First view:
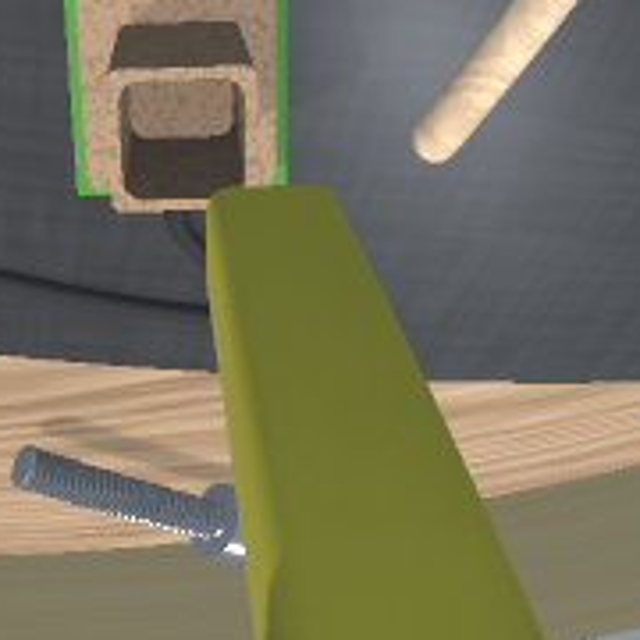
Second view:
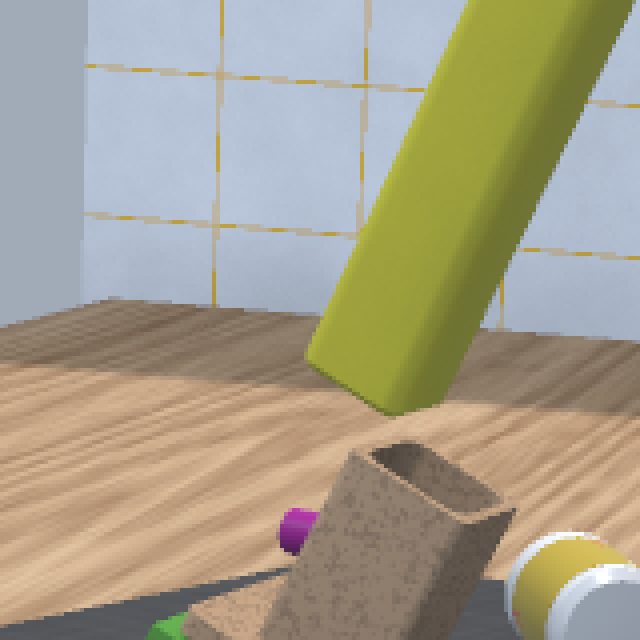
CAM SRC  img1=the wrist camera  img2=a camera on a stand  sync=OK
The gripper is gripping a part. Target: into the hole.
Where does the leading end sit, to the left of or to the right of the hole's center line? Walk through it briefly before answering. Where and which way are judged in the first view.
Leading end at (270, 242), hole at (182, 140)
Gap along the axis ≈ 10.7 mm
Pushed straight in, it lands at (263, 212)
Its miss has a component of 68.9 px to the right
Scale that way ≈ 6.73 px/mm
Offset = 68.9 / 6.73 = 10.2 mm
=> right
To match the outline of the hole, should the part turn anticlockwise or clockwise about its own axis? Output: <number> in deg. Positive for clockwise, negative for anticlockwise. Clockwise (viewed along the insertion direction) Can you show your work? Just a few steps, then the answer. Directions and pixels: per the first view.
Across its leading end, its midline runs from (214, 244) to (325, 239)
Matched to the hole, that would run from (214, 245) to (325, 239)
So it's rolled about 1° clockwise
=> -1
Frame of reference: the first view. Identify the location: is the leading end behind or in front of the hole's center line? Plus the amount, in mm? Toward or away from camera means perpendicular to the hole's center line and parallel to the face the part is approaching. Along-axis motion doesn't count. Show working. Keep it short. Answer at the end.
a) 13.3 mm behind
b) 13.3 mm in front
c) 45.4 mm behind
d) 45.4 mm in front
The first view: leading end at (270, 242), hole at (182, 140)
The second view: leading end at (371, 385), hole at (436, 477)
Let g be the gap along the axis, d the offset away from the first view's camera, and s the offset to the right in the first view
s ≈ 10.2 mm
In the first view it looks 14.7 mm out along the axis: 0.31 g + 0.94 d - 0.11 s = 14.7
In the second view it looks 7.7 mm out along the axis: 0.95 g + 0.06 d - 0.32 s = 7.7
Solving: g = 10.7 mm, d = 13.3 mm
=> a
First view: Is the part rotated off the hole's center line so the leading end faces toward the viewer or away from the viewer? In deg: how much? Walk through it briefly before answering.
If it were straight, the part would be seen about 25° from end-on
It's seen about 27° from end-on
Its rear end leans 27 - 25 = 2° away from the viewer, so its leading end points toward the viewer
=> toward, 2 degrees
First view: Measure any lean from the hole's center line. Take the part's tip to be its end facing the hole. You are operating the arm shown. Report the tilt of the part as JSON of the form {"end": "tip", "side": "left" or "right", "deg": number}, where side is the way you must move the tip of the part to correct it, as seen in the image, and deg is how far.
{"end": "tip", "side": "right", "deg": 2}
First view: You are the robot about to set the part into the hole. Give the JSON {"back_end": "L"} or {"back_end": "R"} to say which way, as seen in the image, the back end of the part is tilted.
{"back_end": "R"}
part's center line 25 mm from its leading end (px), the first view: (297, 333)
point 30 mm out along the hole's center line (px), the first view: (186, 221)
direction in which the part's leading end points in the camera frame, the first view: [-0.03, -0.32, 0.95]
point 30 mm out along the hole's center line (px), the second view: (523, 310)
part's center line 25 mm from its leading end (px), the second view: (439, 240)
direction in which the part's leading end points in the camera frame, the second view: [-0.45, 0.83, 0.34]
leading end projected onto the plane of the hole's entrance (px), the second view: (341, 445)
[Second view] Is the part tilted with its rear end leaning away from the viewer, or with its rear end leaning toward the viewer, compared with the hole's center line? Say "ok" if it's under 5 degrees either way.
ok
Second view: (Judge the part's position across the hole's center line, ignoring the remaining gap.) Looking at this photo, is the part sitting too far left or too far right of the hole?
It's sitting too far left.
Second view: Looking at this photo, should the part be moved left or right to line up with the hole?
It should be moved right.
